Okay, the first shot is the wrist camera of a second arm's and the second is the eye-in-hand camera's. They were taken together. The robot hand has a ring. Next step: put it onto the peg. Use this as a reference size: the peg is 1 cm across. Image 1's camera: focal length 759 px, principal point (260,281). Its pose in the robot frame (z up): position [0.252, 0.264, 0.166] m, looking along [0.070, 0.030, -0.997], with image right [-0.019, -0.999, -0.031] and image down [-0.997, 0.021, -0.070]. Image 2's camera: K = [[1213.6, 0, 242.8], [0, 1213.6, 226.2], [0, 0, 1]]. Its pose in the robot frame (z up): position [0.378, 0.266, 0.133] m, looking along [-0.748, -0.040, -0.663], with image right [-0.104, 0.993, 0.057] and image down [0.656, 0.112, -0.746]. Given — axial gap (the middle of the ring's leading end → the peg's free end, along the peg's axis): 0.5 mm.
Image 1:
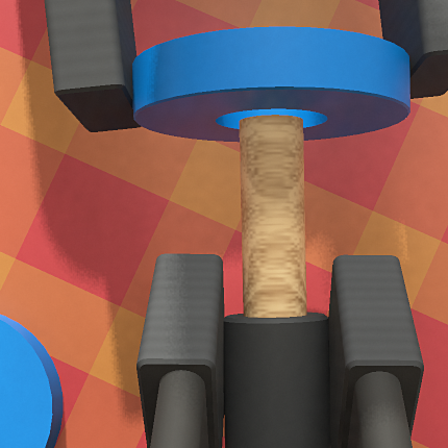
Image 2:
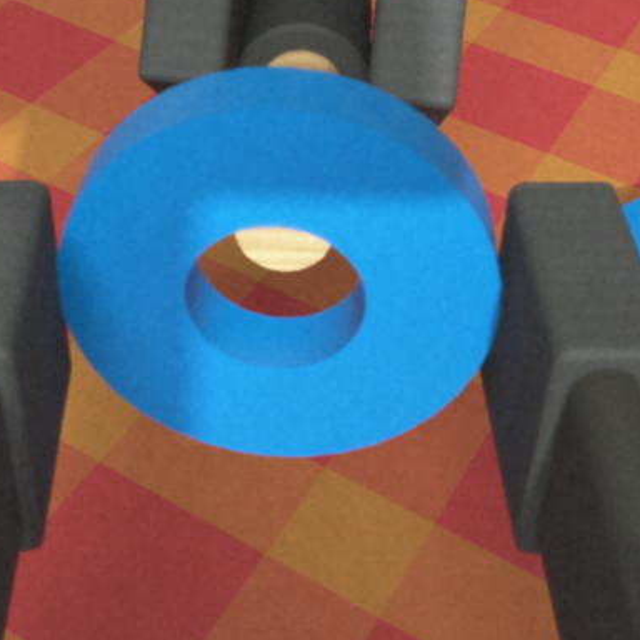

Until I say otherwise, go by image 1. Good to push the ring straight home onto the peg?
Yes. It's lined up and straight, so guide it straight on.
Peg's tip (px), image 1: (271,121)
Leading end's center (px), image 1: (271,120)
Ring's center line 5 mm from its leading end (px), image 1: (270,88)
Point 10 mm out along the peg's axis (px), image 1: (269,56)
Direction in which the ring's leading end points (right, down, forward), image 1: [0.02, 1.00, 0.02]
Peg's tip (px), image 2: (283,232)
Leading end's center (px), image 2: (281,251)
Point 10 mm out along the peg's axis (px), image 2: (276,293)
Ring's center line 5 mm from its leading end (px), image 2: (277,281)
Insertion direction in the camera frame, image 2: [0.10, -0.58, 0.81]
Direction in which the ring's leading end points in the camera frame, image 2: [0.10, -0.58, 0.81]
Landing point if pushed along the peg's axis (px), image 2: (281,248)
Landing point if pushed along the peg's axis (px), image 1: (271,123)
